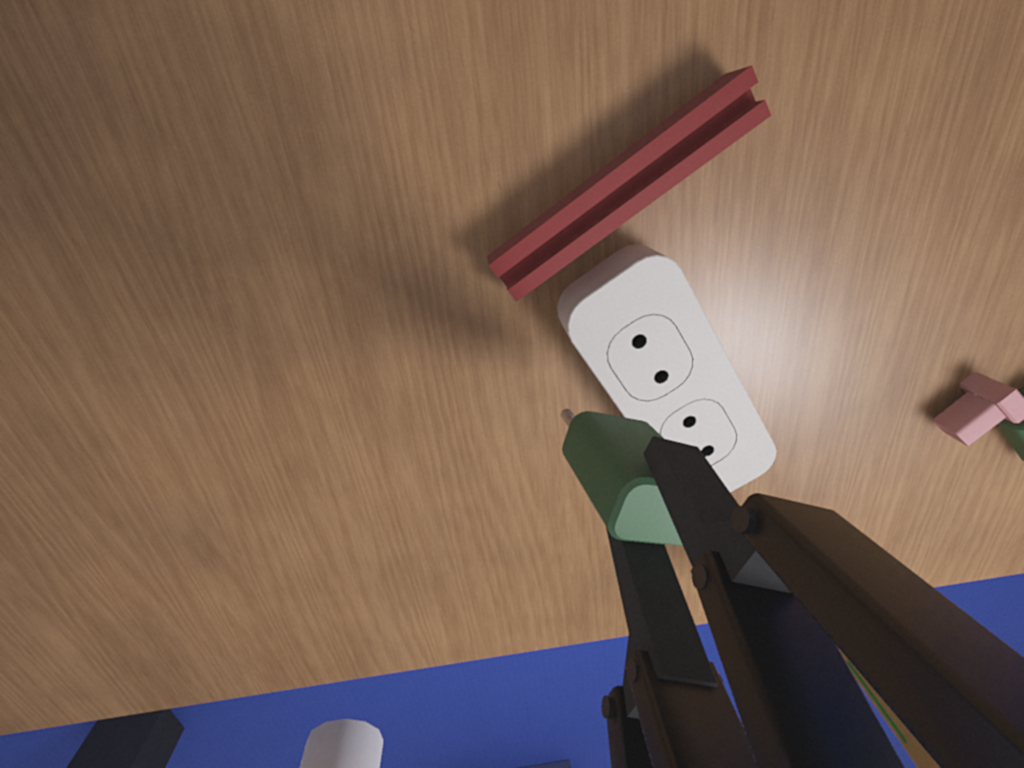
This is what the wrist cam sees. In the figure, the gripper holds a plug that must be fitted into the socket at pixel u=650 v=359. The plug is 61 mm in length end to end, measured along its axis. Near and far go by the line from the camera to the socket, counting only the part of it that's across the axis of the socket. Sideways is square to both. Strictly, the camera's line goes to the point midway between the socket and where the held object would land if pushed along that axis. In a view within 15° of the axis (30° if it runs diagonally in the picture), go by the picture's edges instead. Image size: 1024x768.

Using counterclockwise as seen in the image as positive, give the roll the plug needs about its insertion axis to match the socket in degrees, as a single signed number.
-38
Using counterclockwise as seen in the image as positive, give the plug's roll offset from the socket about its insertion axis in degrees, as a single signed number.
38
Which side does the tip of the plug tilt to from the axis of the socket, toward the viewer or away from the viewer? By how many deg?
0 degrees
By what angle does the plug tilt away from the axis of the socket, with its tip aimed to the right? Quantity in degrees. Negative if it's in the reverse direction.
-8
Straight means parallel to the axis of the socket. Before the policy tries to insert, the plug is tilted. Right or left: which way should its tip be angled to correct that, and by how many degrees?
Right, 8 degrees
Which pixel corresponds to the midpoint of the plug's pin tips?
(588, 417)
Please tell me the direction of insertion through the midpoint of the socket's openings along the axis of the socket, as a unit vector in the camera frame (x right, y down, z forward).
[-0.08, -0.44, 0.89]
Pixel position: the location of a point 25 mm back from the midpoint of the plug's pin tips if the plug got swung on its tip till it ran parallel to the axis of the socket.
(605, 455)
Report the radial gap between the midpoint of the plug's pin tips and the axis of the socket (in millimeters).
32
